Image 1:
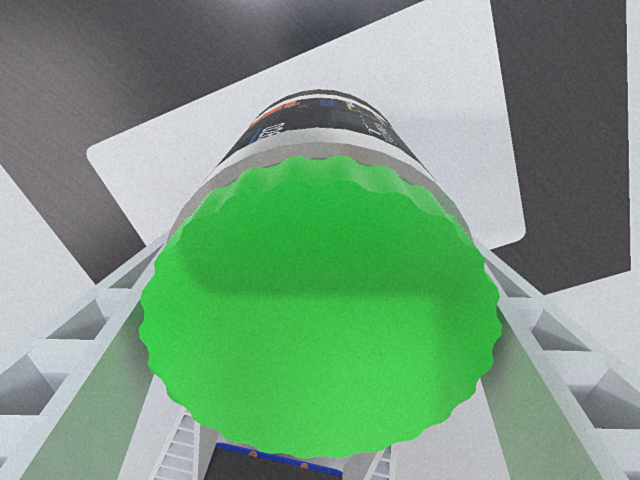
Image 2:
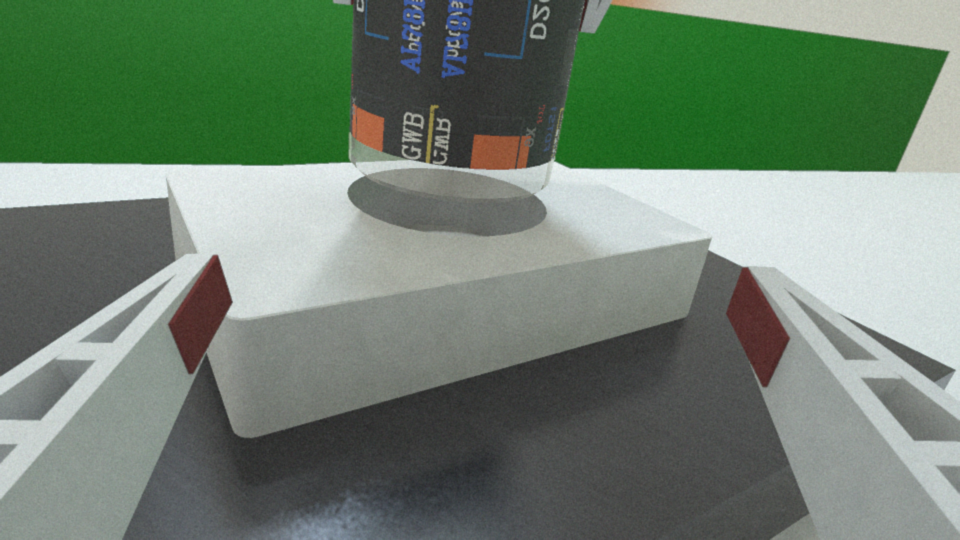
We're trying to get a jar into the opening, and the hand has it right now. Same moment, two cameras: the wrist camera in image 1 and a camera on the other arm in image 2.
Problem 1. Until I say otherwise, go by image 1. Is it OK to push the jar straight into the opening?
Yes. It's lined up and straight, so slide it straight in.
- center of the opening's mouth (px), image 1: (320,180)
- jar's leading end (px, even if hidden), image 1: (319,188)
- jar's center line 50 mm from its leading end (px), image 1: (320,262)
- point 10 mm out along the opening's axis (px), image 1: (320,189)
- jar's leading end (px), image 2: (450,169)
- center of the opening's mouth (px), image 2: (448,197)
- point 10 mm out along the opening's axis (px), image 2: (451,166)
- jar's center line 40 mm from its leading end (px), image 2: (465,31)
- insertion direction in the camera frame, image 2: [-0.12, 0.89, 0.43]
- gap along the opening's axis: 8.9 mm
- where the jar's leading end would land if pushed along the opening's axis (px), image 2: (448,197)
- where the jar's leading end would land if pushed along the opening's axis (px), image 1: (320,179)
